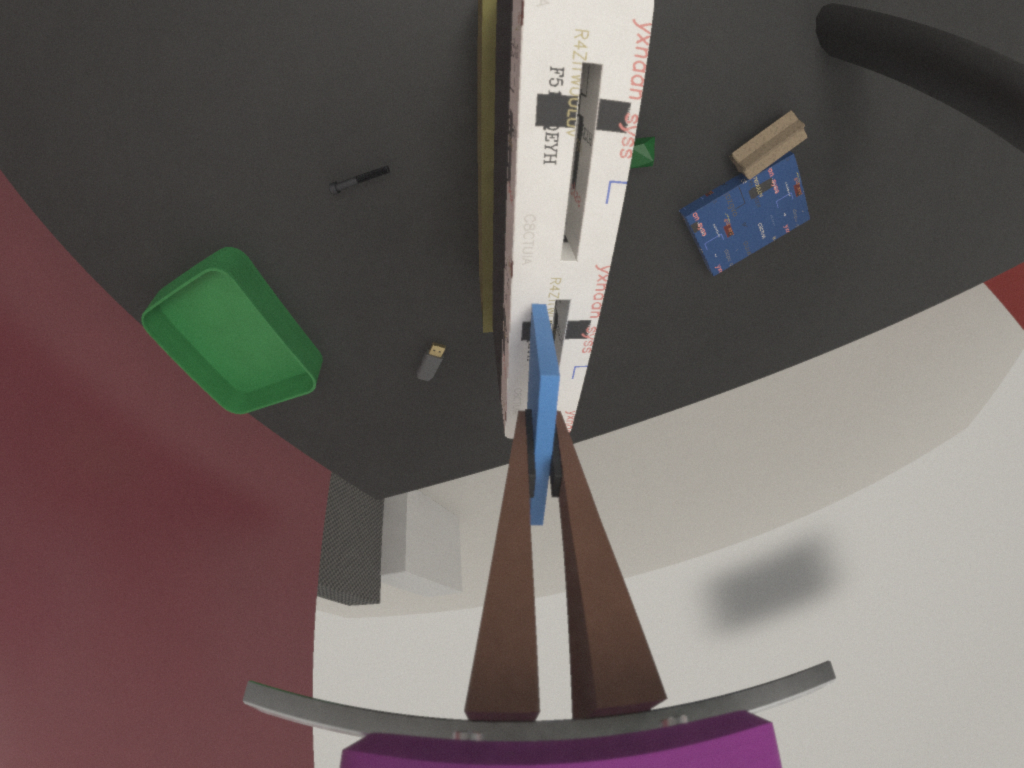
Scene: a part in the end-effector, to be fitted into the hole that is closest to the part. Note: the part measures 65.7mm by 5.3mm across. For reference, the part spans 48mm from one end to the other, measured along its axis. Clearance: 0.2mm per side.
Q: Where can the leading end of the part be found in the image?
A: (534, 378)

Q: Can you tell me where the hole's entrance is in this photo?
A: (553, 362)

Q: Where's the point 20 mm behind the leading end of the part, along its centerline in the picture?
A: (537, 409)

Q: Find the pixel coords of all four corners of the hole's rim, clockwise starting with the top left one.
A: (555, 299), (570, 299), (551, 410), (539, 411)

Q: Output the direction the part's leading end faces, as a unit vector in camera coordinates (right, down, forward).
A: [0.01, -0.59, 0.81]

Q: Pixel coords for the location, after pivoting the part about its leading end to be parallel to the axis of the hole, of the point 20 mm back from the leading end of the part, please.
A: (541, 418)

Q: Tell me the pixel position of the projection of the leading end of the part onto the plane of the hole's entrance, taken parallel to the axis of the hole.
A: (532, 363)

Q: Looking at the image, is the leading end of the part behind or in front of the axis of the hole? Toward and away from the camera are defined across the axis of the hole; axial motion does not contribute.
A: In front

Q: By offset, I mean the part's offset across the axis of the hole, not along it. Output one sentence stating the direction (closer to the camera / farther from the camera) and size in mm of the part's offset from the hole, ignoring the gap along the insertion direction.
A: The part is 2 mm closer to the camera.

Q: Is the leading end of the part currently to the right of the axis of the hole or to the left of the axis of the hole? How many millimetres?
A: 9 mm left

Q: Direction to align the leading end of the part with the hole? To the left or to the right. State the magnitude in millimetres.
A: 9 mm right

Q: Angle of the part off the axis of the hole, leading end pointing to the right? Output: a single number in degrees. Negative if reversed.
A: +2

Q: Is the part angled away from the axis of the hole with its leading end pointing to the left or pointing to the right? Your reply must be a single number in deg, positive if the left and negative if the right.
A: -2

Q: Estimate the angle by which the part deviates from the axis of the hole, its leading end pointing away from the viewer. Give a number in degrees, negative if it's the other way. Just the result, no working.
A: +15

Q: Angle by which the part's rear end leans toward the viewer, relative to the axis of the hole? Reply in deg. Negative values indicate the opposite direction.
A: +15
